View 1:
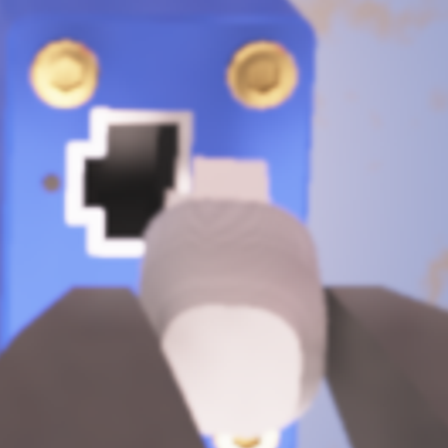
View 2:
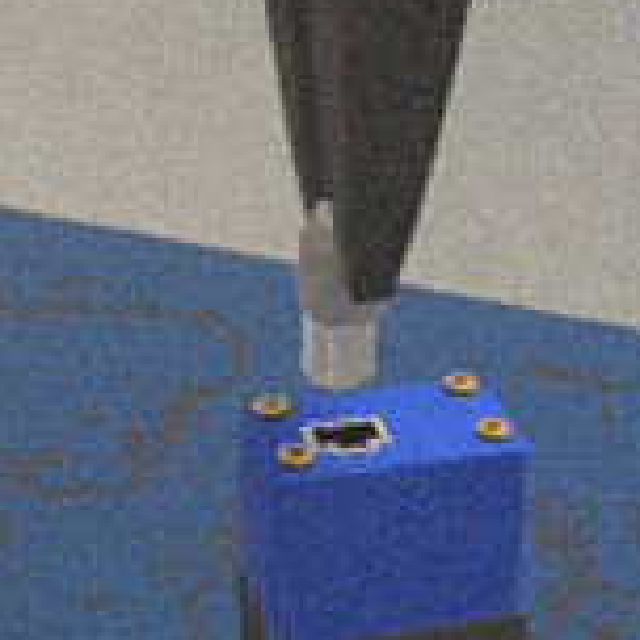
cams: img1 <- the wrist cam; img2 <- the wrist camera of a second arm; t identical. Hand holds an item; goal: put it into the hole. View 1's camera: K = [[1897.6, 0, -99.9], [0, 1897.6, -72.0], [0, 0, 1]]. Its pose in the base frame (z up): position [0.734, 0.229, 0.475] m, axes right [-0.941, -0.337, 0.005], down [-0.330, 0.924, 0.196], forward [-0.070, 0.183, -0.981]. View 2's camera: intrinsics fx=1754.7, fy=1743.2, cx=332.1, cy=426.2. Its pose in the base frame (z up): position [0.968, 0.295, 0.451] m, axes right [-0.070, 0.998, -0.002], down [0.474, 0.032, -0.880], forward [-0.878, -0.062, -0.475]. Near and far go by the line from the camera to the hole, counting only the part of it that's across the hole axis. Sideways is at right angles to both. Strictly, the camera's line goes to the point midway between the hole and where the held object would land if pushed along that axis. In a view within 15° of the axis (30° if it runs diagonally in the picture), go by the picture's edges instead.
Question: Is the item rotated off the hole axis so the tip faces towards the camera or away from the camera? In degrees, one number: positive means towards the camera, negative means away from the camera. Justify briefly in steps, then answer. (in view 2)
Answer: If it were straight, the item would be seen about 63° from end-on
It's seen about 54° from end-on
Its back end leans 63 - 54 = 9° towards the camera, so its tip points away from the camera
Answer: -9

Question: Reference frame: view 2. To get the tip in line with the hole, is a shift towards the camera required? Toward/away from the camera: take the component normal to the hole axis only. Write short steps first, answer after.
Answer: View 2: tip at x=337, y=372, hole at x=345, y=433
View 1: tip at x=226, y=219, hole at x=140, y=182
Let g be the gap along the axis, d the offset away from view 2's camera, and s the offset to the right in view 2
s ≈ -1.5 mm
In view 2 it looks 11.3 mm out along the axis: 0.88 g + 0.48 d = 11.3
In view 1 it looks 6.2 mm across the axis (right is positive): 0.79 d - 0.61 s = 6.2
Solving: g = 9.2 mm, d = 6.7 mm
Answer: Yes

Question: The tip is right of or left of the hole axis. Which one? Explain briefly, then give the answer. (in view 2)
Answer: Tip at x=337, y=372, hole at x=345, y=433
Gap along the axis ≈ 9.2 mm
Pushed straight in, it lands at x=337, y=416
Its miss has a component of 8.5 px left
Scale that way ≈ 5.48 px/mm
Offset = 8.5 / 5.48 = 1.6 mm
Answer: Left
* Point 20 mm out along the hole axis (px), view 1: x=170, y=258
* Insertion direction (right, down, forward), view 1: [0.00, -0.20, 0.98]
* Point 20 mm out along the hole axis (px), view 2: x=345, y=334
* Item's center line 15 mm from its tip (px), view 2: x=341, y=303
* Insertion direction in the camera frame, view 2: [0.00, 0.88, 0.48]
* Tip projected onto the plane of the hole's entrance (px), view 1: x=210, y=186

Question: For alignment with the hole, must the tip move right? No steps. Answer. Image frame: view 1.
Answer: No

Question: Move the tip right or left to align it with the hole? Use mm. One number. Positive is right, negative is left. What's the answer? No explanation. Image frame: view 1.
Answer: -6.1

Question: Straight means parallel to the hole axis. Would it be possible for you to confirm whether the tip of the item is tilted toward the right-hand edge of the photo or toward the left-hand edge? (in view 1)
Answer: It is tilted toward the right-hand edge.

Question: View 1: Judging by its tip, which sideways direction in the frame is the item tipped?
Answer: Right
